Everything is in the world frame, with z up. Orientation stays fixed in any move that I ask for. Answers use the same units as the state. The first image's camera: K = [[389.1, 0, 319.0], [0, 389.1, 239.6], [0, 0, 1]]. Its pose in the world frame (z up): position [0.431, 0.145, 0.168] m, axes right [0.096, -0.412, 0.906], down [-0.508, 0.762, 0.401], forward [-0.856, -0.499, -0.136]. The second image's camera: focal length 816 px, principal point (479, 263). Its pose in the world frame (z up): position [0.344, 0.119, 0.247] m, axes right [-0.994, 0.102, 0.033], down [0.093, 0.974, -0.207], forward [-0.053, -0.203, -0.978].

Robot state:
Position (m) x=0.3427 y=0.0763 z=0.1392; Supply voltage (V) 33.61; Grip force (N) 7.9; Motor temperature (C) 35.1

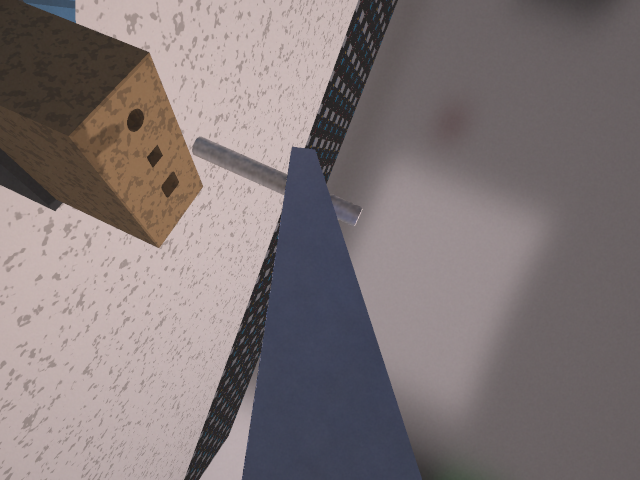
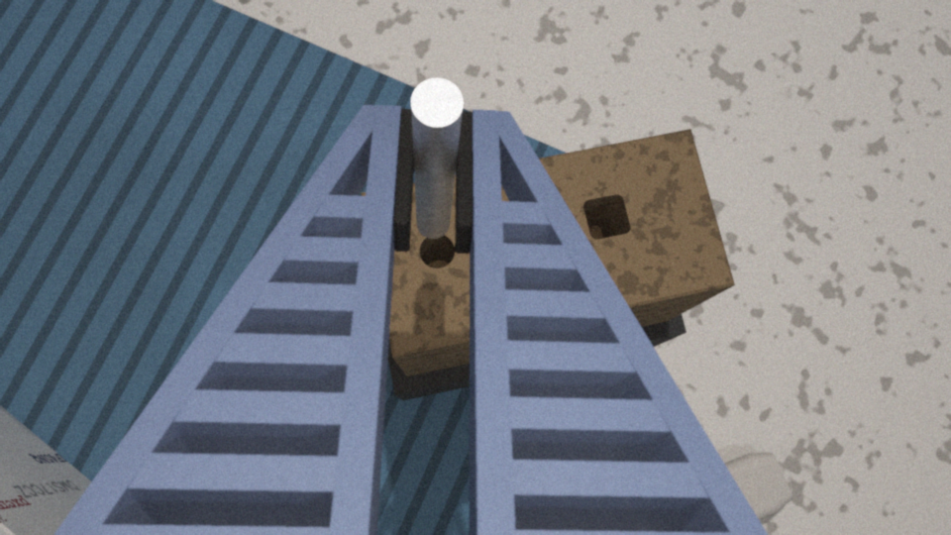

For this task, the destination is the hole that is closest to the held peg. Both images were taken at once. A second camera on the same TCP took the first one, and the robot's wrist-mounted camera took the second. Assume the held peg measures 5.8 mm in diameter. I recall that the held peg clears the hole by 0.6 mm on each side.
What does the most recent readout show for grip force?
7.9 N
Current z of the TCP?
0.1392 m
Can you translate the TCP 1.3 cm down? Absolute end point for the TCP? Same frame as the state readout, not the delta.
x=0.3427 y=0.0763 z=0.1262
